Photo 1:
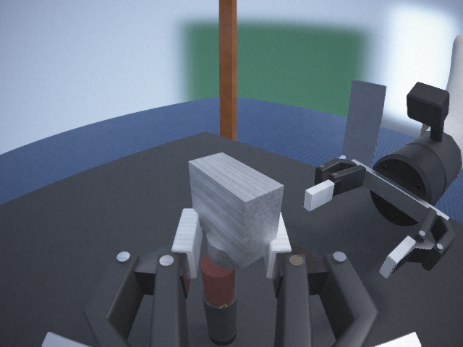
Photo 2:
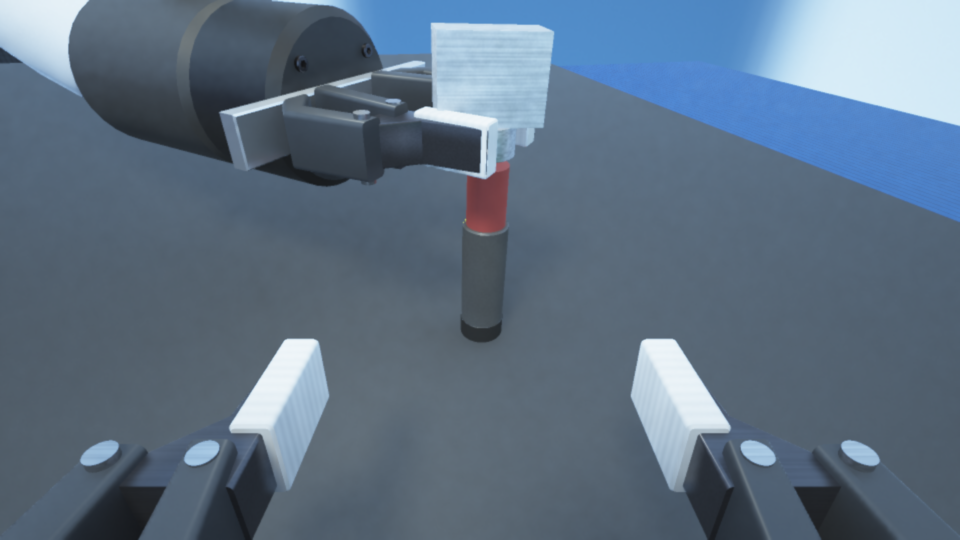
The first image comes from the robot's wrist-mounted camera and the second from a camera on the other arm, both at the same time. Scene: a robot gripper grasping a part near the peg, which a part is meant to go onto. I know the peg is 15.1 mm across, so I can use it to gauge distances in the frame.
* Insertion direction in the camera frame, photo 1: [0.00, 0.89, 0.45]
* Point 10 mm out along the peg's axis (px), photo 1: (216, 248)
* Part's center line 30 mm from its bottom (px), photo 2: (489, 55)
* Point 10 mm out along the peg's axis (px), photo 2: (489, 136)
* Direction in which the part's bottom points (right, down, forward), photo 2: [-0.04, 0.83, 0.56]
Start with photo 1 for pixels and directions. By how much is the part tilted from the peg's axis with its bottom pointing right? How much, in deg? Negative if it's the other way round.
0
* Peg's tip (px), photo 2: (488, 164)
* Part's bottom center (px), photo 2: (485, 153)
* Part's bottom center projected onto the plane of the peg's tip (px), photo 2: (484, 170)
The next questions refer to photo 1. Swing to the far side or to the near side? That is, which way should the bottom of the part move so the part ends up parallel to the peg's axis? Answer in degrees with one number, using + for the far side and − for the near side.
0
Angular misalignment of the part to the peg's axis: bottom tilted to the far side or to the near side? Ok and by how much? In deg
0°
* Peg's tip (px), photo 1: (217, 263)
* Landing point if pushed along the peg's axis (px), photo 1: (231, 261)
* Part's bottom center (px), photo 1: (231, 252)
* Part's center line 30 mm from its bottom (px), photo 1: (231, 191)
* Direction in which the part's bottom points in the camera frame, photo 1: [0.00, 0.89, 0.45]
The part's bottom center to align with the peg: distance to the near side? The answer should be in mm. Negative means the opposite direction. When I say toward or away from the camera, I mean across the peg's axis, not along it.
1.0
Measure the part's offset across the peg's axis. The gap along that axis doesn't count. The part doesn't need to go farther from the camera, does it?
No, it doesn't.
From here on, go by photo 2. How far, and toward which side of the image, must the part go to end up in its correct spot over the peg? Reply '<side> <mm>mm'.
right 1.2mm
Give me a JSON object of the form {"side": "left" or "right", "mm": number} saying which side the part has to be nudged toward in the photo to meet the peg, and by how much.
{"side": "right", "mm": 1.2}
